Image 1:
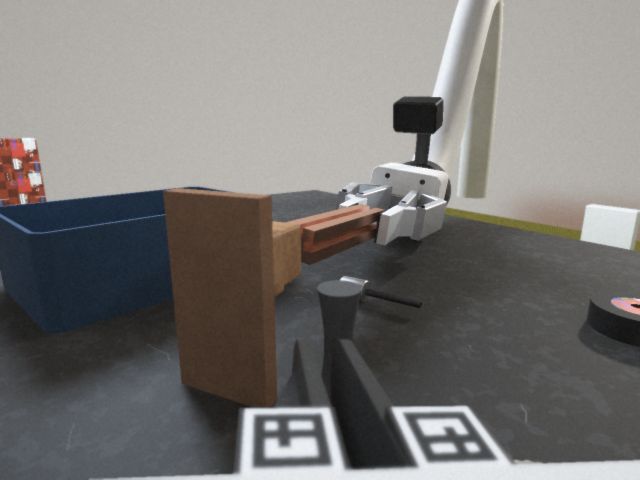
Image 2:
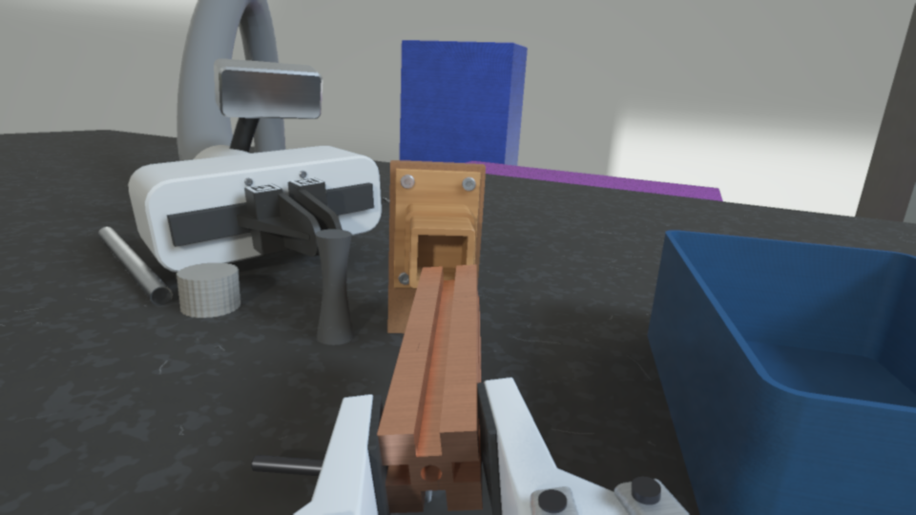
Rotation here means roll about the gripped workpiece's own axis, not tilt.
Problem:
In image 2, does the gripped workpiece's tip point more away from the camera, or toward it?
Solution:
Away
